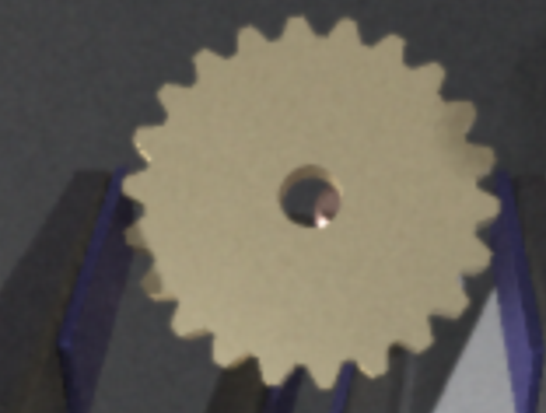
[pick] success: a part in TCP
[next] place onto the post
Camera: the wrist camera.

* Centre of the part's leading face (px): [312, 206]
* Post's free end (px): [341, 209]
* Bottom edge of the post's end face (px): [341, 229]
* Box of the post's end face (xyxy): [321, 189, 361, 229]
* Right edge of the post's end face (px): [361, 208]
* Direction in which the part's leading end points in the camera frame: [0.01, 0.18, 0.98]
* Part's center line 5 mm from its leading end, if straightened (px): [304, 201]
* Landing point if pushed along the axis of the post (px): [319, 211]

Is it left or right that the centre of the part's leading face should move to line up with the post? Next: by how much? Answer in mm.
Right, 3.2 mm

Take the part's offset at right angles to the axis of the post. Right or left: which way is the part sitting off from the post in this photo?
left

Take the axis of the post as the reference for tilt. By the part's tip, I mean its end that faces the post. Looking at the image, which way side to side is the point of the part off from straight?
Left

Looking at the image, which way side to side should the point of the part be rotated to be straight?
Right
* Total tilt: 10 degrees
